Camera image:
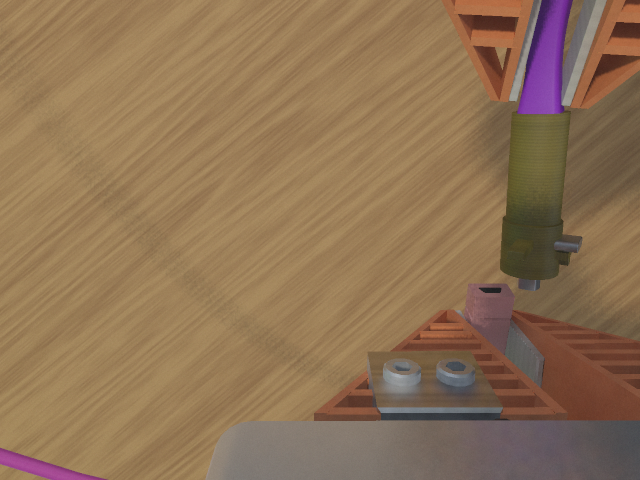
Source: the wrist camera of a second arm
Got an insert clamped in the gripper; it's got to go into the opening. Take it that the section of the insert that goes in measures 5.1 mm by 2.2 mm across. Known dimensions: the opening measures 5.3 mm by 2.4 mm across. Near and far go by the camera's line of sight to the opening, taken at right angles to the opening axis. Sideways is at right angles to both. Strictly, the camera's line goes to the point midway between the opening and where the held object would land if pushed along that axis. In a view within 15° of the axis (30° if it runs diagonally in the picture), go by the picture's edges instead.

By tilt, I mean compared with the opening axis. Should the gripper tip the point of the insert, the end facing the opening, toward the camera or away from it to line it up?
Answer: Away from it
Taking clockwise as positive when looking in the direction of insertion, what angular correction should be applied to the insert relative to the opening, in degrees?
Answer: -33.3°
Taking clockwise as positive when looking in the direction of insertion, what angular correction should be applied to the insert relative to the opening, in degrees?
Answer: -33.3°
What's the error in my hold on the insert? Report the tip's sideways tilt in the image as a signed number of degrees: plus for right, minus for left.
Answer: 5.1°
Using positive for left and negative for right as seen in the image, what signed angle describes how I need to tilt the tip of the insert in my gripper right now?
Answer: 5.1°
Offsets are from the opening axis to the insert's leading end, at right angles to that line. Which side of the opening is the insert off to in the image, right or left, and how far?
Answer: Right, 8 mm
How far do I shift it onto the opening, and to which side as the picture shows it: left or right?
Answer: 8 mm to the left
